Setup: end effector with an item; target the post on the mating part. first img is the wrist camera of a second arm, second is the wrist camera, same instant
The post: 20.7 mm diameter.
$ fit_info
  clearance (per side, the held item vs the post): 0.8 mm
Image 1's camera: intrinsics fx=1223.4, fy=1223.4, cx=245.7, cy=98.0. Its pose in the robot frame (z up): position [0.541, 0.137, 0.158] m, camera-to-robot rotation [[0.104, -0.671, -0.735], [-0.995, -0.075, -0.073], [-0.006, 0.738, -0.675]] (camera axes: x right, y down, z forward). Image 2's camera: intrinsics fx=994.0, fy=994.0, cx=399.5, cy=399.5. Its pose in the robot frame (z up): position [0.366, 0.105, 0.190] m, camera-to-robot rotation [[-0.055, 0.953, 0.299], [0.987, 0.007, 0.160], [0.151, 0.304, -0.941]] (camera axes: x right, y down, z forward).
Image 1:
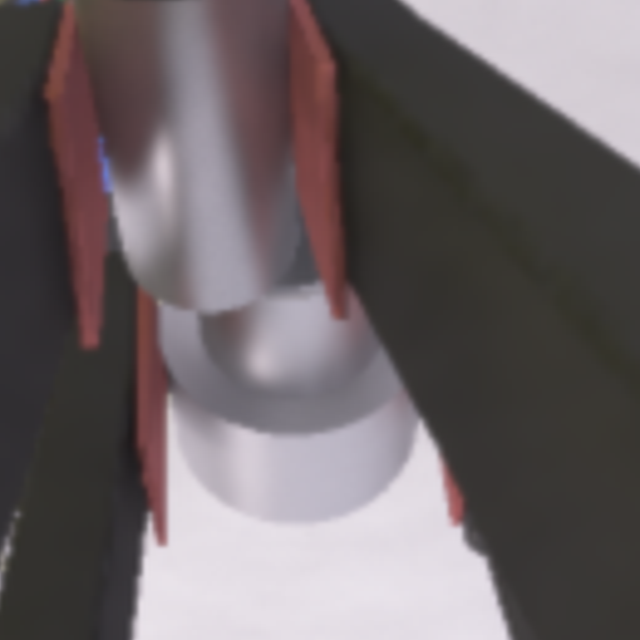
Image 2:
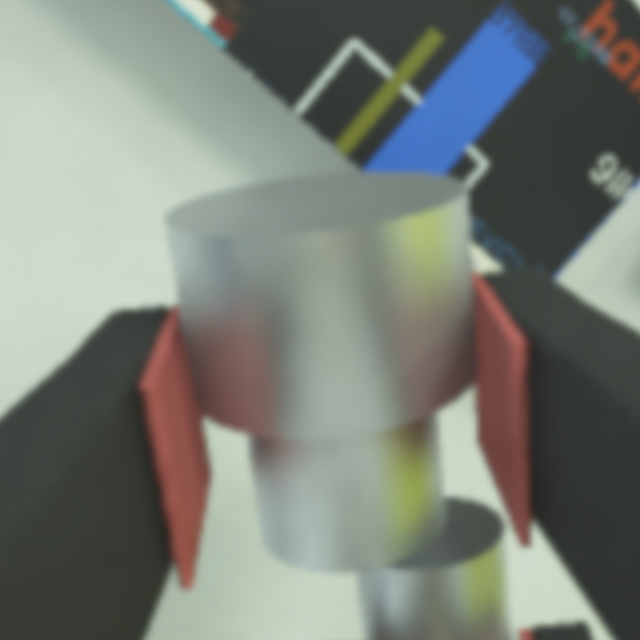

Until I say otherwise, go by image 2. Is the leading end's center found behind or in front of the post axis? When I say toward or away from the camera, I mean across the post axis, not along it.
Behind
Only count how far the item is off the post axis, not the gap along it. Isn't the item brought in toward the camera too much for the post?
No
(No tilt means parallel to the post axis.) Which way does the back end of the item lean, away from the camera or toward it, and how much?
Toward the camera, 2 degrees.
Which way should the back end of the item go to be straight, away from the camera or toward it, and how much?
Away from the camera, 2 degrees.
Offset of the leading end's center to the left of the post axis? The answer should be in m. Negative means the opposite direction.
0.0097
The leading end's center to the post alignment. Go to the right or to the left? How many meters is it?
Right, 0.0097 m
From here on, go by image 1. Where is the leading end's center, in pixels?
(288, 213)
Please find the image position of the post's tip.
(210, 239)
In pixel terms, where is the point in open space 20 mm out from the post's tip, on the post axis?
(222, 332)
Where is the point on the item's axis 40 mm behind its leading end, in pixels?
(295, 395)
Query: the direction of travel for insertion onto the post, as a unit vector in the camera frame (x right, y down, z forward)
[-0.06, -0.70, -0.72]
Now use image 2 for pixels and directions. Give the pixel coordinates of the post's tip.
(427, 530)
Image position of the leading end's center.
(354, 524)
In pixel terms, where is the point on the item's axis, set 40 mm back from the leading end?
(320, 232)
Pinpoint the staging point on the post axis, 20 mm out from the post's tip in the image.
(413, 389)
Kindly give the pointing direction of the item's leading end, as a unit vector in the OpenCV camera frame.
[0.08, 0.92, 0.38]
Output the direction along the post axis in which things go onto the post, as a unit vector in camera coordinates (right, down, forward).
[0.10, 0.93, 0.35]
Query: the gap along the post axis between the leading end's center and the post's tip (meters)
0.0005 m
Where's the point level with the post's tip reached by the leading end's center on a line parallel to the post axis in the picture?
(354, 527)
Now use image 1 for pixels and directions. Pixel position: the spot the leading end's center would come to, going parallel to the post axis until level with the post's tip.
(288, 211)
